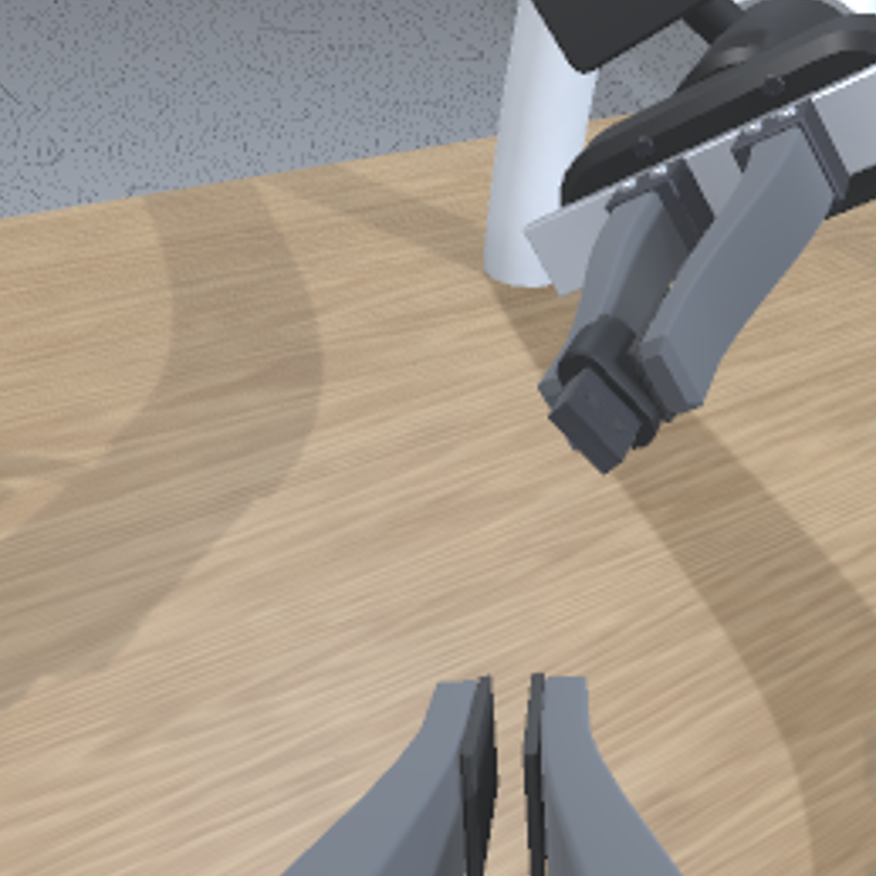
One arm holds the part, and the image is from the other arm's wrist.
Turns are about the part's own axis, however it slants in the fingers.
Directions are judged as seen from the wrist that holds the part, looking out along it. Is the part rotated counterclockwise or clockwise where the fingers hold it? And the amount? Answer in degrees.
16° clockwise
